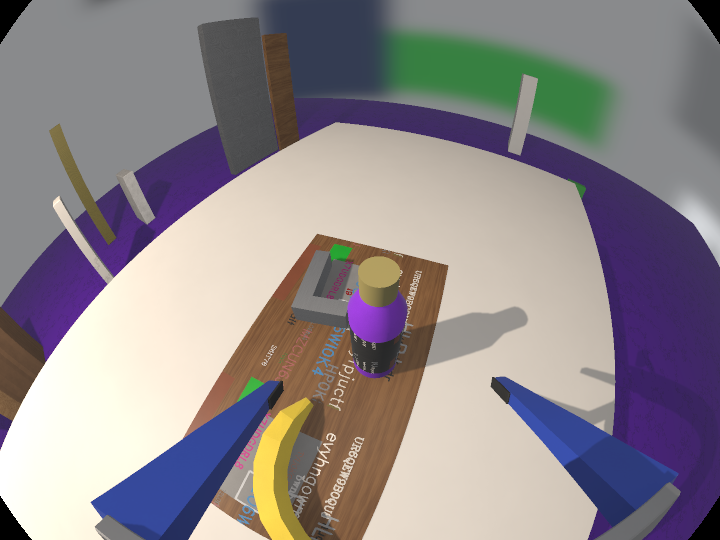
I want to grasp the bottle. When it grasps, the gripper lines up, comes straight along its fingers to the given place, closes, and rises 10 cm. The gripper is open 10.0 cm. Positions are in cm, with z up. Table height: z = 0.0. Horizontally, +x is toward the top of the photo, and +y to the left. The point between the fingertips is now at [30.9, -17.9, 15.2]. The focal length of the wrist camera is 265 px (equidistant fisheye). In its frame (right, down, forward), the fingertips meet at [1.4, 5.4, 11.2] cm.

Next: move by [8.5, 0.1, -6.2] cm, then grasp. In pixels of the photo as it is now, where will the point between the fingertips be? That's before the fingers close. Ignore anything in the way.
[377, 310]

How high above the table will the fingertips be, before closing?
9.0 cm

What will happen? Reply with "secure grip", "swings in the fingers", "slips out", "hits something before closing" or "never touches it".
secure grip

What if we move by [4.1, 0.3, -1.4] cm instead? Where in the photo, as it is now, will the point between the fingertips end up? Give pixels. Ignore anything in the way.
[378, 328]

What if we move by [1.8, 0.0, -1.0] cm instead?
[387, 361]
